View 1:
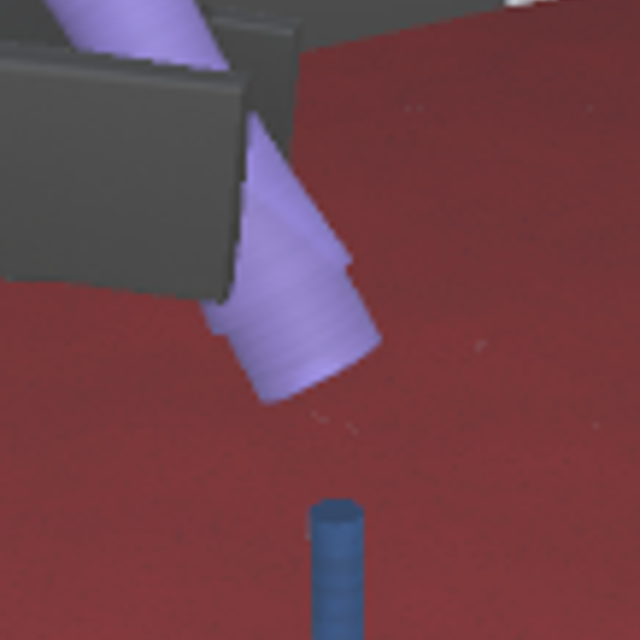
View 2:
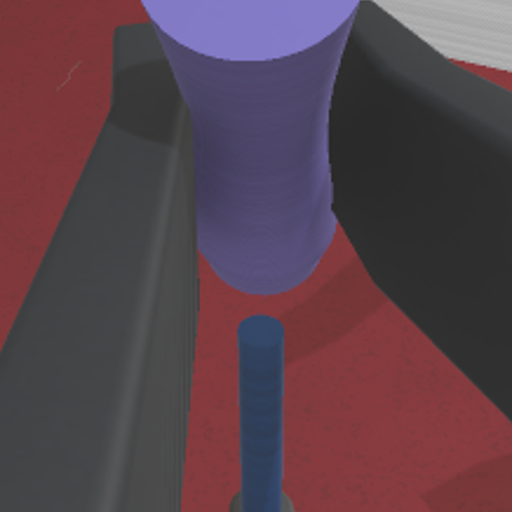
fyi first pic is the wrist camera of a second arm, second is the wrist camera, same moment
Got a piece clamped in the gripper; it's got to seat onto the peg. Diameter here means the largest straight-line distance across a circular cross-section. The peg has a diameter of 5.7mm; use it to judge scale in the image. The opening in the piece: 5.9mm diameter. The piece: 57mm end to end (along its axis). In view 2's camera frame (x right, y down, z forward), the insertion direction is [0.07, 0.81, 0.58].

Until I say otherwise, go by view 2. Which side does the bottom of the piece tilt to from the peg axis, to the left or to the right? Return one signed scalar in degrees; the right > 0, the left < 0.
1

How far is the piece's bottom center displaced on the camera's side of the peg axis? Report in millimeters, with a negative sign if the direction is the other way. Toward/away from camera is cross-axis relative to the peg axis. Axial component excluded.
1.2

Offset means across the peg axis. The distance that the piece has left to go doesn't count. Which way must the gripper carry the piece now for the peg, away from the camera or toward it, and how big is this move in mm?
Away from the camera, 1.2 mm.

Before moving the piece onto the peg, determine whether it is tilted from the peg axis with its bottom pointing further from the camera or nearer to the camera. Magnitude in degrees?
further, 31°

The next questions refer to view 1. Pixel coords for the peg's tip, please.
[336, 511]

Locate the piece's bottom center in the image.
[322, 371]

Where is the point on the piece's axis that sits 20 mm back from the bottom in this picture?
[227, 195]

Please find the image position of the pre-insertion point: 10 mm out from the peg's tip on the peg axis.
[335, 424]

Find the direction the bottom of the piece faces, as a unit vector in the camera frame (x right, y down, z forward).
[0.48, 0.87, 0.13]

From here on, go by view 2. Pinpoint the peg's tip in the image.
[260, 330]

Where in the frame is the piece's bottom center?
[263, 238]

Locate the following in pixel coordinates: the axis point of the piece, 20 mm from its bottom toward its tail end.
[260, 169]

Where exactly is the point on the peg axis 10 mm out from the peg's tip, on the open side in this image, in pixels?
[260, 269]

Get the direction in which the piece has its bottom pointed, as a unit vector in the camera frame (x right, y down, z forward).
[0.12, 0.40, 0.91]

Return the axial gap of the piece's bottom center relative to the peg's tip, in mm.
15.7 mm

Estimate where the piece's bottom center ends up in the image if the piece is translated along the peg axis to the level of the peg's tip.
[263, 337]

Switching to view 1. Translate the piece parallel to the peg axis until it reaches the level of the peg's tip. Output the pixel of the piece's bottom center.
[324, 510]
